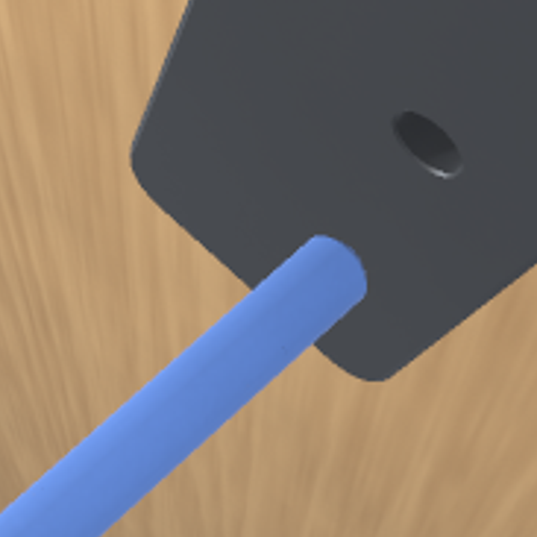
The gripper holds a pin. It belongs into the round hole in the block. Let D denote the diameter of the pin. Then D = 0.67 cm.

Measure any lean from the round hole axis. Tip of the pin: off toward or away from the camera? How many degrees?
Away, 9.9°
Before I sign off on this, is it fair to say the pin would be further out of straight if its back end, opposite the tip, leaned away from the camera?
No
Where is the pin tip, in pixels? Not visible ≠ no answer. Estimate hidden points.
(343, 262)
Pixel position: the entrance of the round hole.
(427, 144)
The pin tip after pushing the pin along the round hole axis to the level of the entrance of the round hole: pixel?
(441, 151)
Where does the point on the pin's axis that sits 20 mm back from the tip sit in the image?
(183, 406)
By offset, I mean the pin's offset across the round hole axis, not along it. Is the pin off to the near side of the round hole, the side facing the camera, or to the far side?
near
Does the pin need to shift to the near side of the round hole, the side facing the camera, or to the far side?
far
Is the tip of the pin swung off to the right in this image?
Yes.
